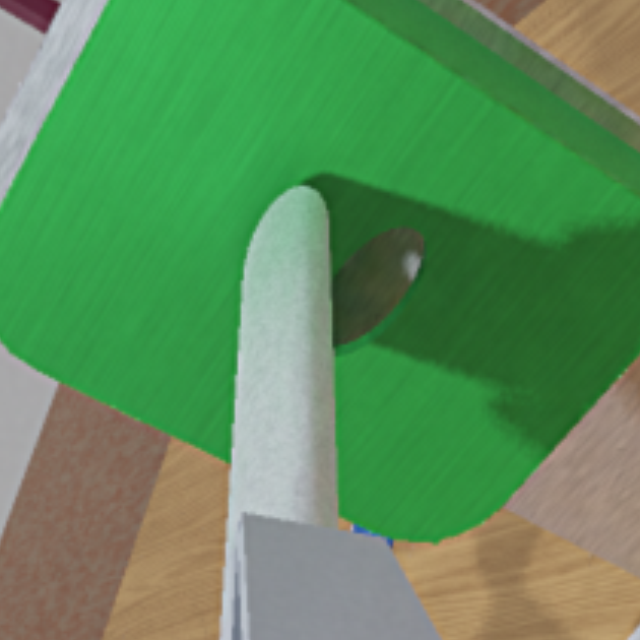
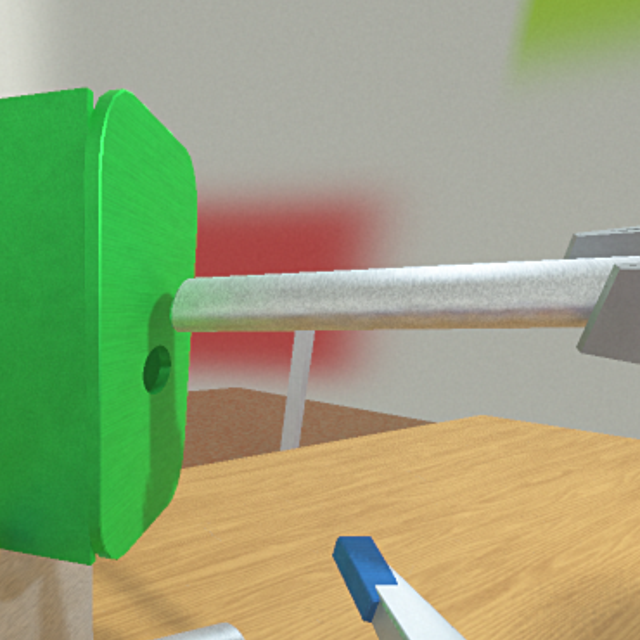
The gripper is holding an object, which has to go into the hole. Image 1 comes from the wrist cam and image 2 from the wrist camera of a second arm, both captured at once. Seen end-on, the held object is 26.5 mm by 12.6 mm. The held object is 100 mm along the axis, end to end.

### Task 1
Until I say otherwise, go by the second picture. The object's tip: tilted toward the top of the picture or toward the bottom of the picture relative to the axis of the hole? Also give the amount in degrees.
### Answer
down, 2°

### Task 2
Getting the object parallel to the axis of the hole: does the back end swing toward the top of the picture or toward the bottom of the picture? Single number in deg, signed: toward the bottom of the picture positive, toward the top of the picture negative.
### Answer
2

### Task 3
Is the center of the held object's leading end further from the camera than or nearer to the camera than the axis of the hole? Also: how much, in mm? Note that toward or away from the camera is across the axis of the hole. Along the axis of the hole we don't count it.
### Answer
nearer, 0.1 mm

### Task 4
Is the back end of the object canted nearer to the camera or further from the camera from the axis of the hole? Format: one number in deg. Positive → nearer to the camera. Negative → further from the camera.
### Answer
2

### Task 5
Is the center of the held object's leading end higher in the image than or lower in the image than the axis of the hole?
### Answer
higher

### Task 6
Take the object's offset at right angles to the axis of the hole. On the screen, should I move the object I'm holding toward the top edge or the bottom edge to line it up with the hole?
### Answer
bottom

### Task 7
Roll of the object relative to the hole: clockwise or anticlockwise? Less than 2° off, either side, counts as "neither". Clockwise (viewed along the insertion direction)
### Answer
anticlockwise

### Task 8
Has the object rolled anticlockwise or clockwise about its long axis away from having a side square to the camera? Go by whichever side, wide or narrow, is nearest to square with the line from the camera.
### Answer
anticlockwise
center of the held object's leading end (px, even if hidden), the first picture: (285, 257)
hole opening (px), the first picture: (368, 293)
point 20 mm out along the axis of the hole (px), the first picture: (380, 354)
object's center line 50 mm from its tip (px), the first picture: (282, 435)
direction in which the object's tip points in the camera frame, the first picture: [-0.01, -0.68, 0.74]
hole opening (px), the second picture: (157, 370)
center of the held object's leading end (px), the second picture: (183, 304)
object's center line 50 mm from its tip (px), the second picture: (377, 298)
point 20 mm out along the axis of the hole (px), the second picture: (225, 373)
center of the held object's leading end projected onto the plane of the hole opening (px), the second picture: (161, 304)
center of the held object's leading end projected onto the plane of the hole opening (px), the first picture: (283, 239)

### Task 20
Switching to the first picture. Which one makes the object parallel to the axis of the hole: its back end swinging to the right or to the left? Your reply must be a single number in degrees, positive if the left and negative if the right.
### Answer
-3
